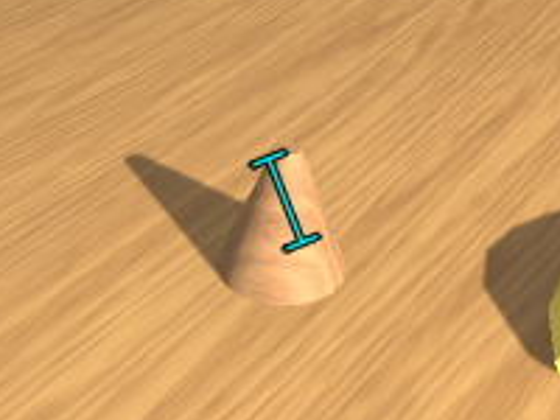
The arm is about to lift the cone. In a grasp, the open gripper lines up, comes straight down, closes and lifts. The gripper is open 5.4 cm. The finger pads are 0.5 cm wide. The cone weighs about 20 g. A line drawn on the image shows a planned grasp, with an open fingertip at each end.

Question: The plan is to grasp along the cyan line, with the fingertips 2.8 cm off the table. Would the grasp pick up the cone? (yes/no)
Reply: yes
